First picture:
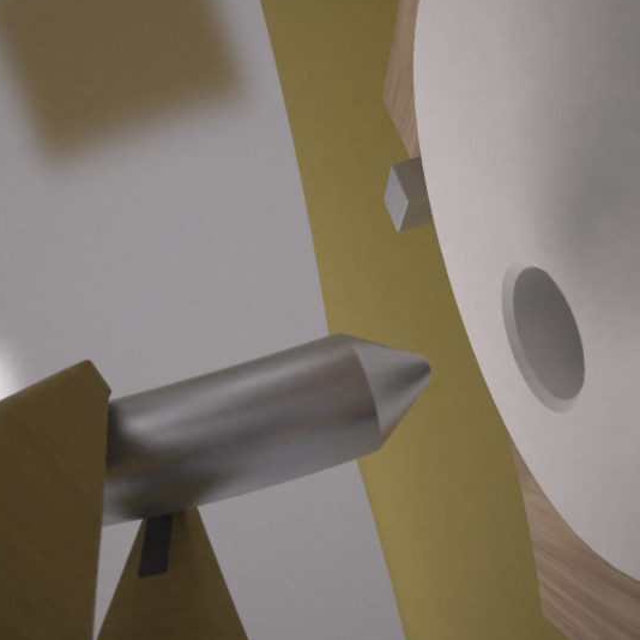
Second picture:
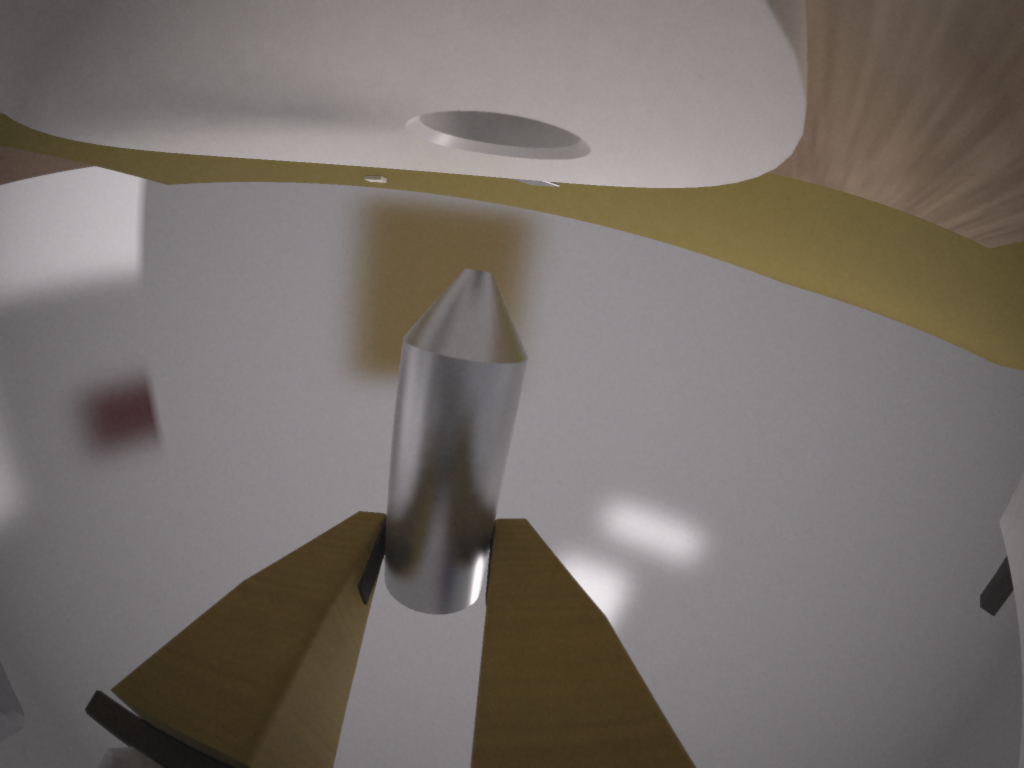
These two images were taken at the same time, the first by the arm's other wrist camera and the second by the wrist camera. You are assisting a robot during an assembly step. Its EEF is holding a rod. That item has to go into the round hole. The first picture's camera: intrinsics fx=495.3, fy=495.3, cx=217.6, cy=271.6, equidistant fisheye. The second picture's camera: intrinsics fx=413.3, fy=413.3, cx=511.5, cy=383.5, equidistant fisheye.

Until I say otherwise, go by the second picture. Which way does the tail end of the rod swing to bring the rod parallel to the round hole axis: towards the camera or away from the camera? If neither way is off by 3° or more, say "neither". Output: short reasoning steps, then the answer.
Tip at (479, 270)
50 mm back along its center line: (442, 504)
If it were straight, that would be at (454, 494)
The difference has a component of 12.1 px towards the camera
At about 2.65 px/mm, that's 12.1 / 2.65 = 4.6 mm
Its tail end leans asin(4.6 / 50) = 5° that way, so its tip points away from the camera
Final answer: Away

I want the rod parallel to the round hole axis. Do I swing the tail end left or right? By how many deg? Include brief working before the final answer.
Tip at (479, 270)
50 mm back along its center line: (442, 504)
If it were straight, that would be at (454, 494)
The difference has a component of 10.8 px left
At about 4.44 px/mm, that's 10.8 / 4.44 = 2.4 mm
Its tail end leans asin(2.4 / 50) = 3° that way, so its tip points right
Final answer: Right, 3°

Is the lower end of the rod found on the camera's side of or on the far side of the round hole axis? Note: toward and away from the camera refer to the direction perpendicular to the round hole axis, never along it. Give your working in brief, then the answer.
The second picture: tip at (479, 270), round hole at (498, 138)
The first picture: tip at (425, 367), round hole at (539, 337)
Let g be the gap along the axis, d the offset away from the second picture's camera, and s the offset to the right in the second picture
s ≈ 0.1 mm
In the second picture it looks 24.7 mm out along the axis: 0.97 g + 0.23 d = 24.7
In the first picture it looks -2.6 mm across the axis (down is positive): -0.7 d + 0.72 s = -2.6
Solving: g = 24.6 mm, d = 3.8 mm
Final answer: Far side
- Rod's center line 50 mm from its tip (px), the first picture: (178, 446)
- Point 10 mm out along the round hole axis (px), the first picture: (497, 354)
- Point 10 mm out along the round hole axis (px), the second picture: (489, 192)
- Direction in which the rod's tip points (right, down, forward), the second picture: [0.18, -0.95, -0.25]
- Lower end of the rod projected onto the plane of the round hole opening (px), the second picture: (497, 143)
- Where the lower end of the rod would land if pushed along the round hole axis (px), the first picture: (529, 327)

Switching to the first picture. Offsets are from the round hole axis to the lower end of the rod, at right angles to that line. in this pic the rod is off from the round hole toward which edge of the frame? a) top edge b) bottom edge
a

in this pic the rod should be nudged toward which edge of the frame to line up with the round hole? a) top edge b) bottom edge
b

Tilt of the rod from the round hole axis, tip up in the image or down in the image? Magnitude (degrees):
Up, 2°

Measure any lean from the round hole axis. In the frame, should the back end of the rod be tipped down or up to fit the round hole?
up
